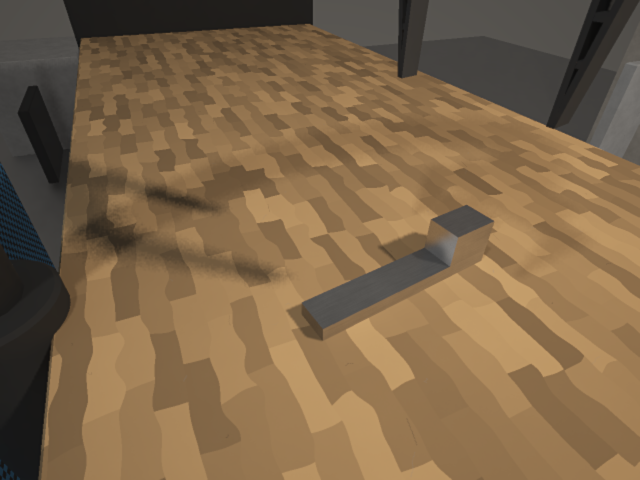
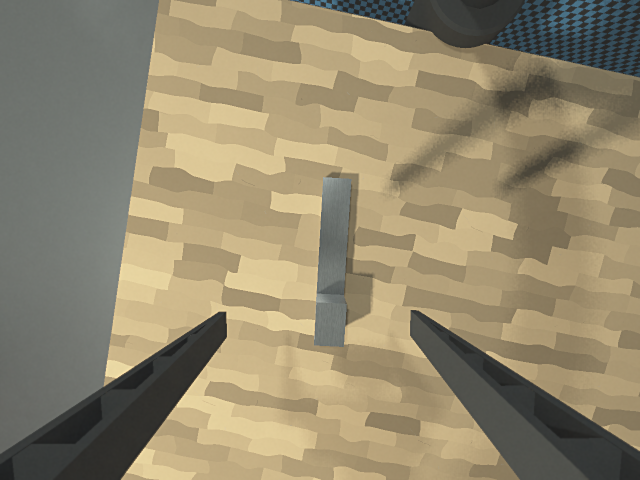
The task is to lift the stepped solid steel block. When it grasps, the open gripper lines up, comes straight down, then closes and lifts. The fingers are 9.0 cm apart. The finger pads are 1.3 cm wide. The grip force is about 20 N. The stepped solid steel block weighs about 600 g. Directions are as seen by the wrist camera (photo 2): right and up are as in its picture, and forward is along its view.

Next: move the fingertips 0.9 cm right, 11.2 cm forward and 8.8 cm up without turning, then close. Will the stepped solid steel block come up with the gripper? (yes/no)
no
